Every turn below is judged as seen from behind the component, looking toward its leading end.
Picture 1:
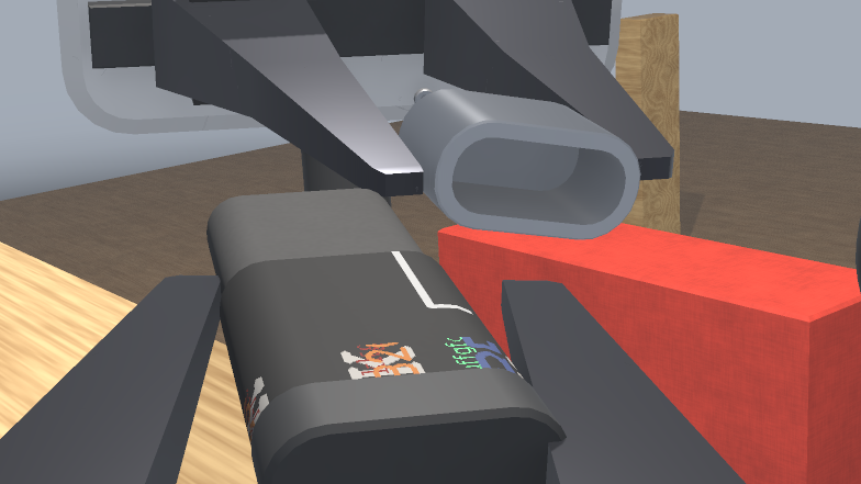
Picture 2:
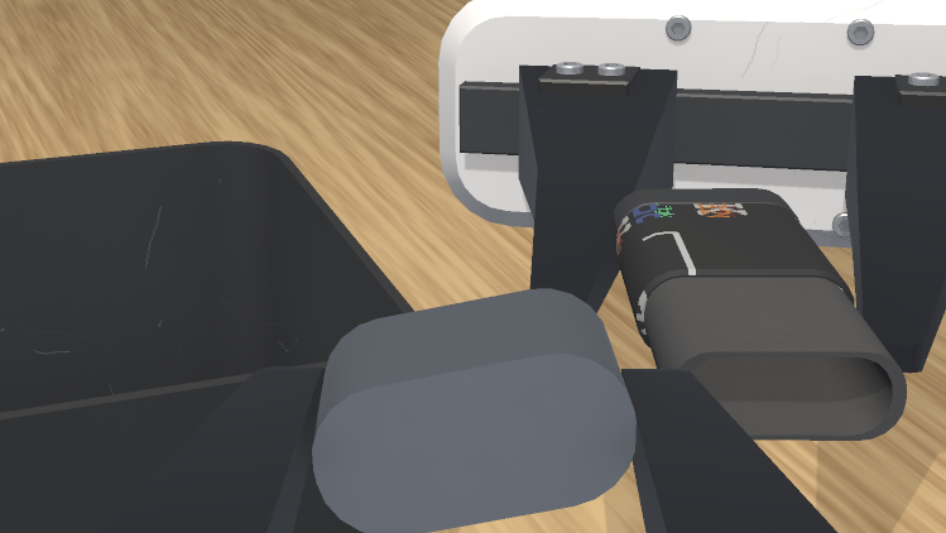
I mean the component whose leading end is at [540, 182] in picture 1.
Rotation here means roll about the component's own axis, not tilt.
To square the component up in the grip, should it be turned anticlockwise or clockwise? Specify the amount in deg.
Clockwise, 11 degrees

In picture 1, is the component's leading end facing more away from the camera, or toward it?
Toward
